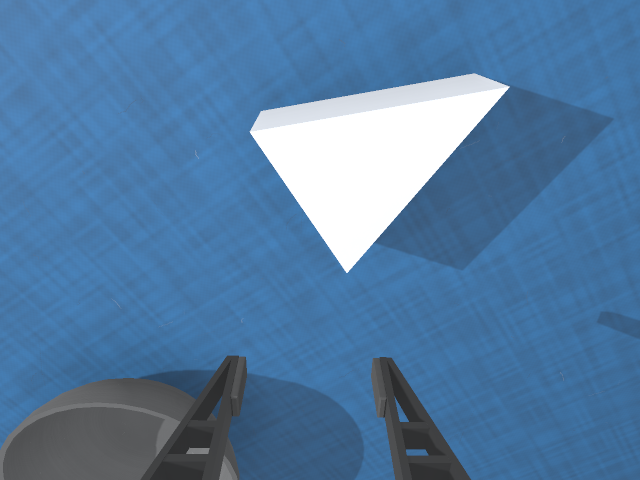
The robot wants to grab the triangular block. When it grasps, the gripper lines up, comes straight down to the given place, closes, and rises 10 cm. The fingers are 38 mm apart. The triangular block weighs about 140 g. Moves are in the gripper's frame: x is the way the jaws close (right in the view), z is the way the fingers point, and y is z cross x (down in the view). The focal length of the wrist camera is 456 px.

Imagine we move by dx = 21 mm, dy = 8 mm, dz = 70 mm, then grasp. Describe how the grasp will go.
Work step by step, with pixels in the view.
Open fingertips: [315, 272] and [399, 273]
Their height above the table: 48 mm
Way in: clear.
Between the pads: nothing. They close 5 mm short of it.
Answer: The fingers miss it, and close on air.
